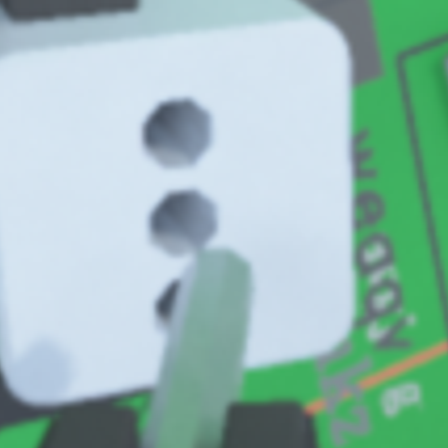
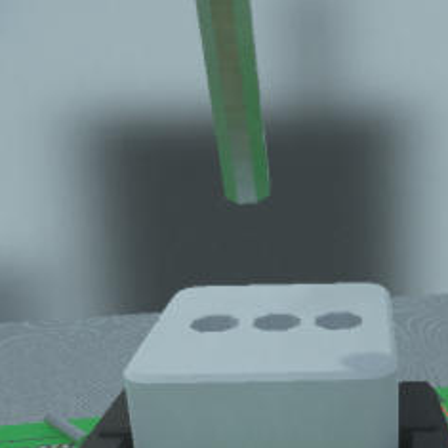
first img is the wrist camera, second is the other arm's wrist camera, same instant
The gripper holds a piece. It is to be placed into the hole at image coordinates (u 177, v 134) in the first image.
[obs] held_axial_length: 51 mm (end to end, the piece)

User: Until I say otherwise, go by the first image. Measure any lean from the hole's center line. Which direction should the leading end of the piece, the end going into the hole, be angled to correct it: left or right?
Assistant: left
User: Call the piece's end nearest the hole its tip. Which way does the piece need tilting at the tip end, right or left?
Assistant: Left
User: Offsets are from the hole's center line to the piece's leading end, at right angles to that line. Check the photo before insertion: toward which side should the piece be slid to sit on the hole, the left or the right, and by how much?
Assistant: The right, 2.6 mm
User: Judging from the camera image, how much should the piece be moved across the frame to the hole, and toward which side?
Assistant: 2.6 mm toward the right
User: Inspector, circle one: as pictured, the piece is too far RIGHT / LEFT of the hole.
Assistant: Left
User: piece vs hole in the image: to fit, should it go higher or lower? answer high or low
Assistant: high
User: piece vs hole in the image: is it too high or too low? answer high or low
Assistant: low
